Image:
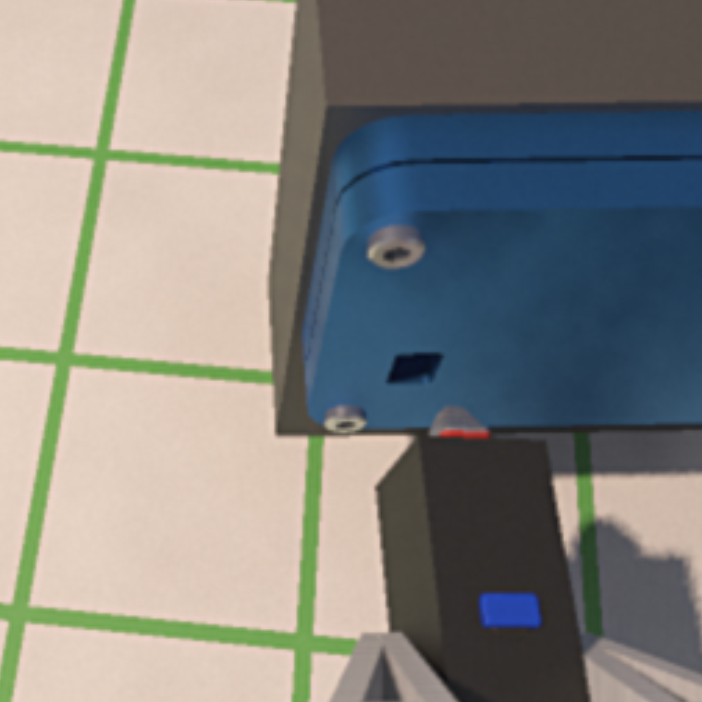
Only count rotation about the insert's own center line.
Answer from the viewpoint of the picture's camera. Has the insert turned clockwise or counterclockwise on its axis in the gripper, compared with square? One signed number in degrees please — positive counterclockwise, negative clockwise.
-8
